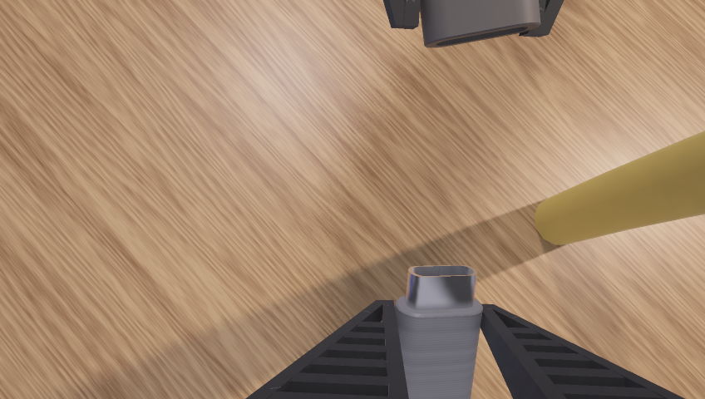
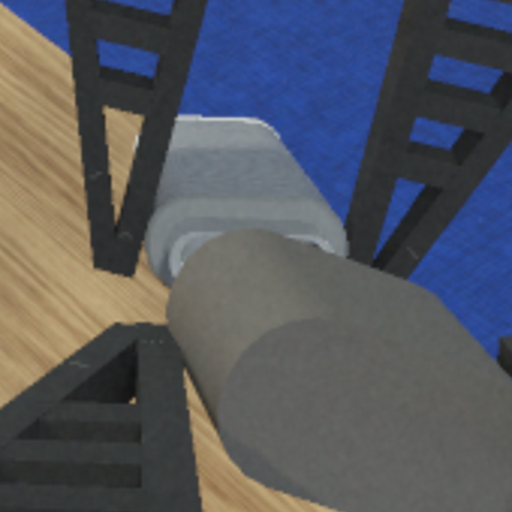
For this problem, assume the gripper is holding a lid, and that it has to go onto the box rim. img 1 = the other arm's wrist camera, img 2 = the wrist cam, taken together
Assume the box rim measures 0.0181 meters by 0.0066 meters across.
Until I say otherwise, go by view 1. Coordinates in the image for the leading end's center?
[480, 36]
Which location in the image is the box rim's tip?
[443, 270]
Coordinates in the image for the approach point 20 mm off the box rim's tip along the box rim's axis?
[451, 196]
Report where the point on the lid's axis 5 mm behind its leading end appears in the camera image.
[478, 12]
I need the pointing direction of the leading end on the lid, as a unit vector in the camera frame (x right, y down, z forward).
[0.15, 0.98, 0.14]
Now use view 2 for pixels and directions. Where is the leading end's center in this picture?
[312, 329]
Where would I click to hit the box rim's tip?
[253, 263]
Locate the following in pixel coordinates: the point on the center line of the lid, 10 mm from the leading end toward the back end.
[351, 384]
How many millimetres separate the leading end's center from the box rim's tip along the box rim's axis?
57.2 mm
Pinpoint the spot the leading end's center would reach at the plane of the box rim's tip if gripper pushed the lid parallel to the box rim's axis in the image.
[252, 206]
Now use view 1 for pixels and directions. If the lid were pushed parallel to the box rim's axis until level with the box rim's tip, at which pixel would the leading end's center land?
[452, 281]
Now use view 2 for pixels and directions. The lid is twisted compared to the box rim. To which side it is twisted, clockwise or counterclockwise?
Clockwise
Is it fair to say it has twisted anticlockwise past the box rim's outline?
No
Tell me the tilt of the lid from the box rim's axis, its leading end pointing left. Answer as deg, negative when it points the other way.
+9.6
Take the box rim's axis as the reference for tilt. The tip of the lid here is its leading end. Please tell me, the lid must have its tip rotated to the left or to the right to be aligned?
To the right.
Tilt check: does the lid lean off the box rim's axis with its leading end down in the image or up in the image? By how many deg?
9.8° up
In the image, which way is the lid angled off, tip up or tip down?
Tip up
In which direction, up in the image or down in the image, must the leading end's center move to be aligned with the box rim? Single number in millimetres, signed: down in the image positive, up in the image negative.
+6.2
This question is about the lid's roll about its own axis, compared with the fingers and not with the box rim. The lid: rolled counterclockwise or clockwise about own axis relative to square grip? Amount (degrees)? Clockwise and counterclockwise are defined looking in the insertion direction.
21.6° clockwise
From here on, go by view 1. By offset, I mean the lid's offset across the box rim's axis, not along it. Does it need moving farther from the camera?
Yes.
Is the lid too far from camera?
No
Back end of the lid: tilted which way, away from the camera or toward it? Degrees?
Away from the camera, 5.1°
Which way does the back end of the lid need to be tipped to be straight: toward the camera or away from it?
The back end needs to be tipped toward the camera.
